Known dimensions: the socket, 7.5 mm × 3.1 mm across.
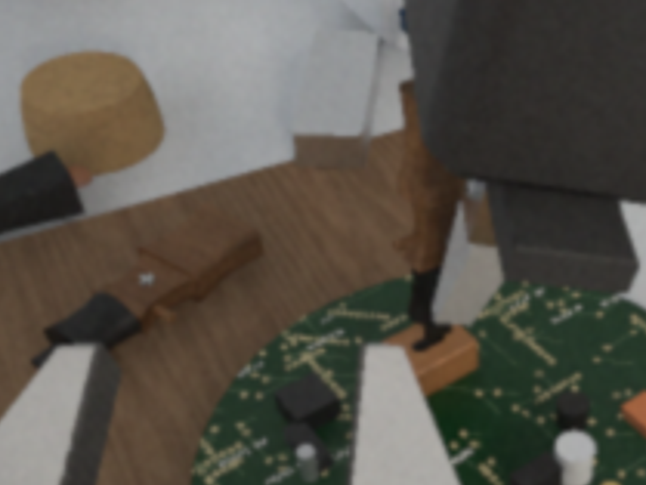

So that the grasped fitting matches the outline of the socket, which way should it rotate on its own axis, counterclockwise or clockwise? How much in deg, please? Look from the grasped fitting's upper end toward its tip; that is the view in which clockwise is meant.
Hard to tell from this view: probably between 19° clockwise and 12° counterclockwise. A closer look or another angle would help.

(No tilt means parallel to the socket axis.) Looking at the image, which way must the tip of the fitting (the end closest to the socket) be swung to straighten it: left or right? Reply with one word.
right

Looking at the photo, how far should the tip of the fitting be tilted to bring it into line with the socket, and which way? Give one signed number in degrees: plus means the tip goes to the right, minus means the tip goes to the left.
5°

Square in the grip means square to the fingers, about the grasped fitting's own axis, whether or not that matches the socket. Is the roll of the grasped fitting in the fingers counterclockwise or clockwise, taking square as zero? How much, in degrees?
Unclear from this view: probably between 13° counterclockwise and 44° counterclockwise. I'd look again from closer, or from another side.

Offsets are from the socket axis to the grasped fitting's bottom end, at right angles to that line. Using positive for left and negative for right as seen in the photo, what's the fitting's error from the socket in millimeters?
-2.0 mm

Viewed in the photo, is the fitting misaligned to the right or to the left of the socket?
Right

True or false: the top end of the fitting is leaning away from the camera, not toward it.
True

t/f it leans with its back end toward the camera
false

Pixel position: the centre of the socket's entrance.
[428, 341]

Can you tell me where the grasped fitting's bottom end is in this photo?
[438, 334]

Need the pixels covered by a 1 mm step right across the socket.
5.0

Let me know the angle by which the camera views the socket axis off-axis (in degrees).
44°

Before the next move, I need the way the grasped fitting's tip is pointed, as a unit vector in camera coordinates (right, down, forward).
[-0.12, 0.75, 0.65]

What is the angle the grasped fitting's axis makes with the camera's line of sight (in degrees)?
50°

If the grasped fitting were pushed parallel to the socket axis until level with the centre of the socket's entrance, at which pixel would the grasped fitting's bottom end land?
[438, 343]

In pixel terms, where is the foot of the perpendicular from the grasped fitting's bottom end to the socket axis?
[428, 332]

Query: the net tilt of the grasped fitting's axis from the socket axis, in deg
7°
